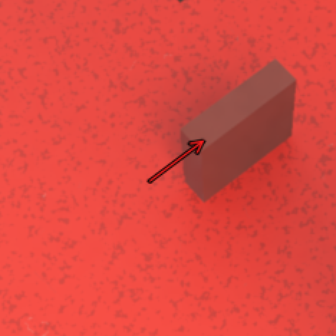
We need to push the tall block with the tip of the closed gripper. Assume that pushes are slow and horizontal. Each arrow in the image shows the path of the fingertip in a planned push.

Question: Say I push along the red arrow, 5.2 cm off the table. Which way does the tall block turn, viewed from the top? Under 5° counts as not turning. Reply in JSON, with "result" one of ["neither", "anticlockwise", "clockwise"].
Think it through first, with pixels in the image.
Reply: The push goes from (149, 181) to (202, 141).
In the image, it goes mostly right.
The center of mass is at (238, 132). Projected to the push's height, it's at (238, 115).
The push's line passes through the center of mass.
Pushing right, through the center of mass, slides it with almost no turn.
Answer: {"result": "neither"}
